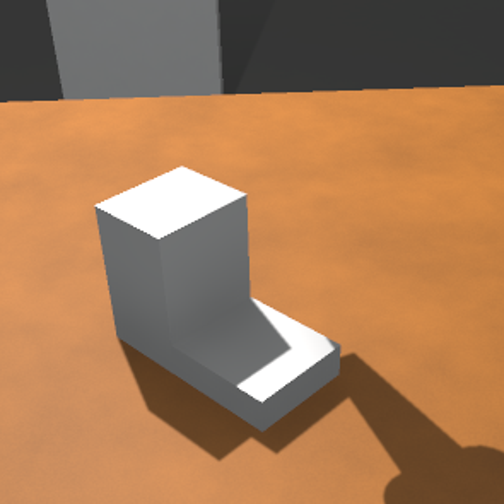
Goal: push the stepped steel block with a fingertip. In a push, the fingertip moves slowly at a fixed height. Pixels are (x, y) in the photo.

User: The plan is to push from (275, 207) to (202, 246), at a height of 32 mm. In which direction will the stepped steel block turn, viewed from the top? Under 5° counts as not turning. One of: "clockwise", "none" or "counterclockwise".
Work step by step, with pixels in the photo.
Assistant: In the photo, it goes mostly left.
The center of mass is at (196, 290). Projected to the push's height, it's at (194, 269).
The push's line passes above the center of mass.
Pushing left, above the center of mass, turns it counterclockwise.
Answer: counterclockwise
